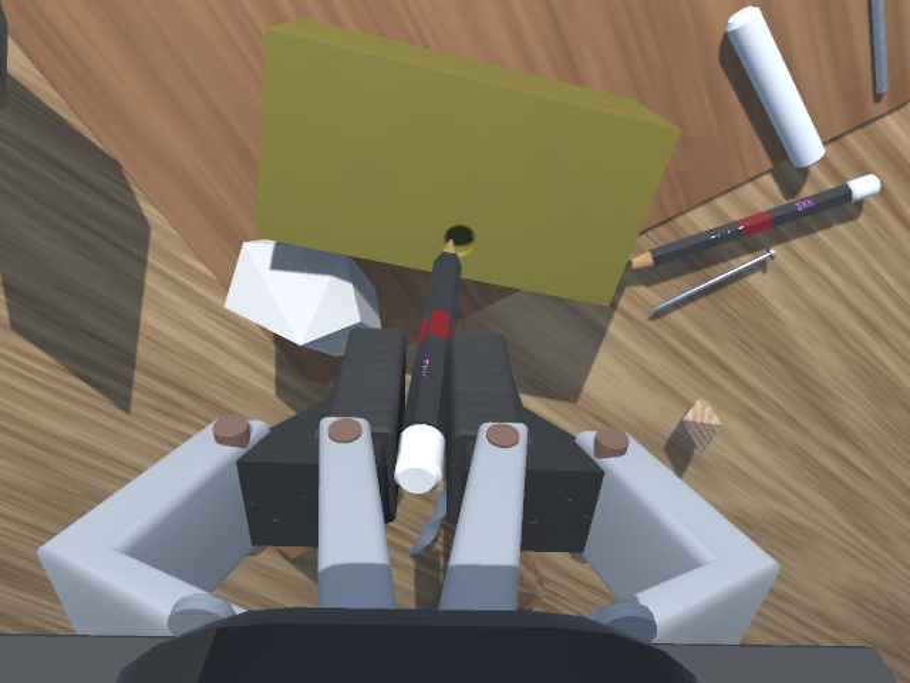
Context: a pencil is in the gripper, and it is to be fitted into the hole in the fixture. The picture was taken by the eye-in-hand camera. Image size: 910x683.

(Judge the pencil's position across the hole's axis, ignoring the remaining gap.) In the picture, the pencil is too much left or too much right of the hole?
Too much left

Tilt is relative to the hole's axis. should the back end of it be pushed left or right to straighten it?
right

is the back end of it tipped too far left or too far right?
left
